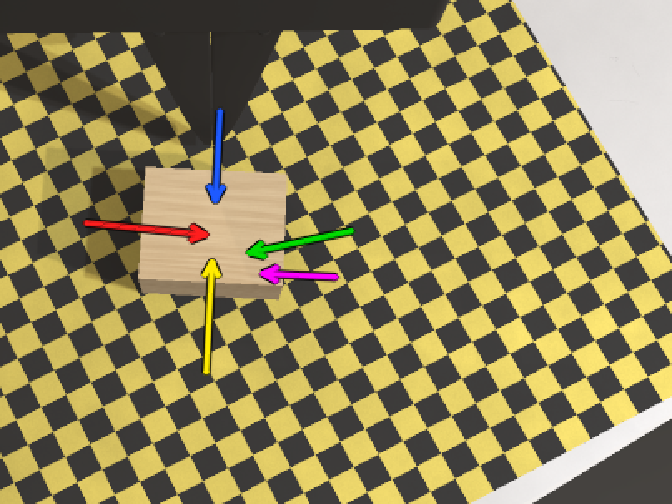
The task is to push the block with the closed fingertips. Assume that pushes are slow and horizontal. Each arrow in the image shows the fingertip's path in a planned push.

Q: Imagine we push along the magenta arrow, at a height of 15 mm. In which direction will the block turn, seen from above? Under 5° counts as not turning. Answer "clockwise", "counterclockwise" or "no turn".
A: clockwise
